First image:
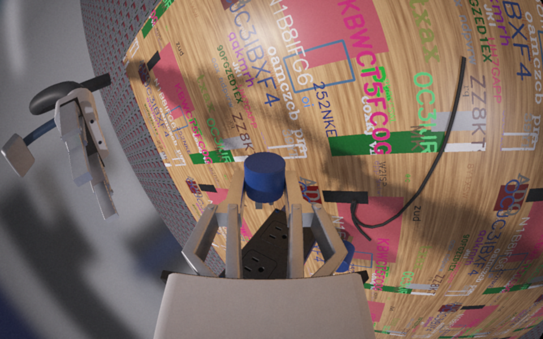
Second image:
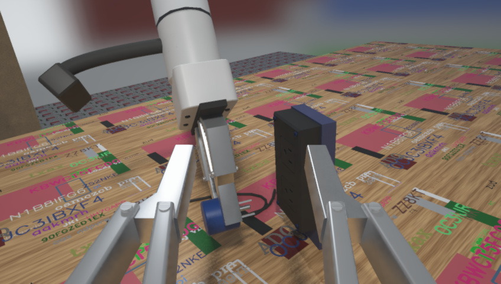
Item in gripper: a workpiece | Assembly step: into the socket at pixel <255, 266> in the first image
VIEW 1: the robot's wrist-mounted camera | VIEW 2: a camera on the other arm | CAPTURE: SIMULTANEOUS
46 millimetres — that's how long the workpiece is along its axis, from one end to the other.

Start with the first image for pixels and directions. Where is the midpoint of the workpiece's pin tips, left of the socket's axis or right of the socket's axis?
right

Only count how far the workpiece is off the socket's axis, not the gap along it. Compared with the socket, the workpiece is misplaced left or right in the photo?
Right

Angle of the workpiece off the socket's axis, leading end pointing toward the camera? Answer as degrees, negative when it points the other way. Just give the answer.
-1

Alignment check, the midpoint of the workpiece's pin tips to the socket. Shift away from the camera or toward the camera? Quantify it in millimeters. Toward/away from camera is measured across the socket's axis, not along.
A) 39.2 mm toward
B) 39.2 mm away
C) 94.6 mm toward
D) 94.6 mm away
A

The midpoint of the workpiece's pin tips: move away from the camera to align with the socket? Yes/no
no

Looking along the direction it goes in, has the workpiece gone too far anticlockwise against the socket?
Yes

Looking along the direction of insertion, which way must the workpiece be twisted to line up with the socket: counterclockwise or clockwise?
clockwise

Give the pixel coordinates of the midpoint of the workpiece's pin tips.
(264, 203)

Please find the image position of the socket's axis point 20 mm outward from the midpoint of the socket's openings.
(254, 256)

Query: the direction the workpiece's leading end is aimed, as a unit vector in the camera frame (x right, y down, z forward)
[0.00, 0.81, 0.58]

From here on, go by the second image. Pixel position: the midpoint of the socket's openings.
(287, 154)

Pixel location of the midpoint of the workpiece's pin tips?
(251, 206)

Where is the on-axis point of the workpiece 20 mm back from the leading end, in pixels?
(231, 211)

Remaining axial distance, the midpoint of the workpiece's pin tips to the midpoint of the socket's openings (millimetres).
45.7 mm

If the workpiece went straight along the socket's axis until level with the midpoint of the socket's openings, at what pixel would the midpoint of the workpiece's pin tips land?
(294, 194)

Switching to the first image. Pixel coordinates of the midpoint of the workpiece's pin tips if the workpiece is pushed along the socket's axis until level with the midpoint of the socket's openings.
(265, 233)

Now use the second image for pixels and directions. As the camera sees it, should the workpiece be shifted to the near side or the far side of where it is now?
the near side

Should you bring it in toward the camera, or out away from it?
In toward the camera
